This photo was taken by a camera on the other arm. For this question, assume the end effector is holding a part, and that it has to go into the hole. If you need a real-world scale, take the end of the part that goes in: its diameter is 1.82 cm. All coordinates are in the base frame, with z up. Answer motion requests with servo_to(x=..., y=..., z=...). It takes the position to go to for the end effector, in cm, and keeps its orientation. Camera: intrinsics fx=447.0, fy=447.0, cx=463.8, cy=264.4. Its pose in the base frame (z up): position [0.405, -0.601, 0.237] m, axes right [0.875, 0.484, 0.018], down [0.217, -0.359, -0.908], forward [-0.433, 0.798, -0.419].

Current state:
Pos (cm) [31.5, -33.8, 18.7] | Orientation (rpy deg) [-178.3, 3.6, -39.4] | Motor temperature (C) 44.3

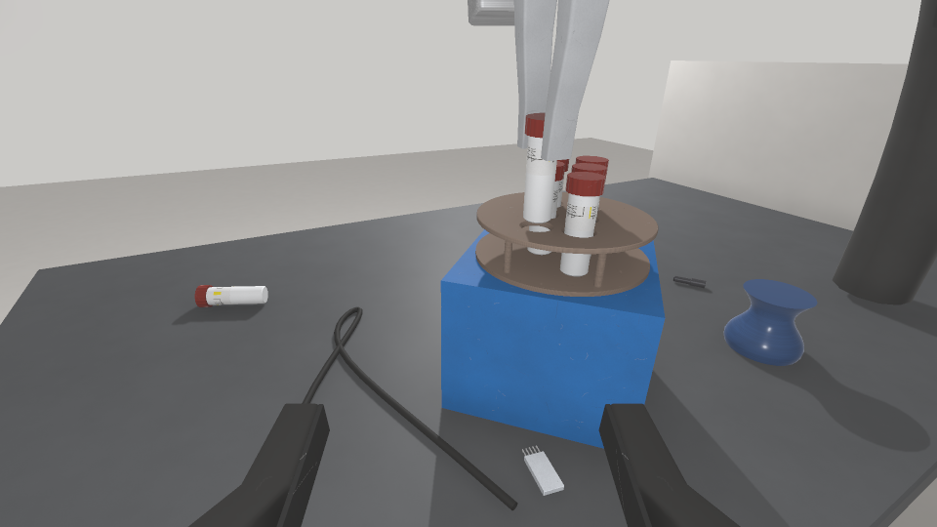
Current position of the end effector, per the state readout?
[31.5, -33.8, 18.7]
